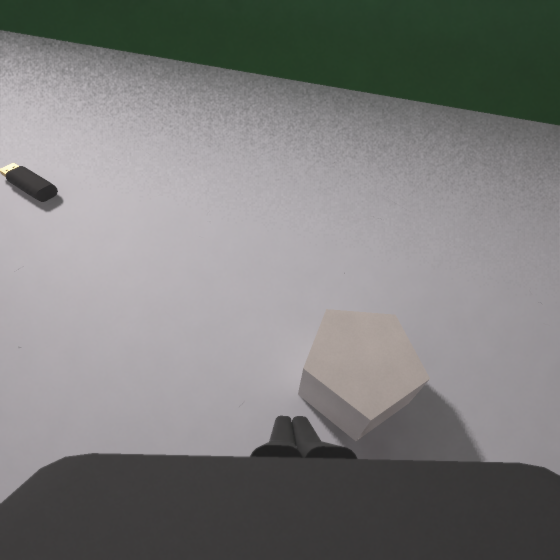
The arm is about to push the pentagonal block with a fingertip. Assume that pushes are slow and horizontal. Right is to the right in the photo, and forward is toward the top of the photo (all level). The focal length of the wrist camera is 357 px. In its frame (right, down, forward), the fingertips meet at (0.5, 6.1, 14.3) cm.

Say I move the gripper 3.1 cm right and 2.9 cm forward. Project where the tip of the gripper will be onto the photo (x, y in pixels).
(356, 366)

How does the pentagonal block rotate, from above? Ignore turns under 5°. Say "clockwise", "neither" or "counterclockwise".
neither
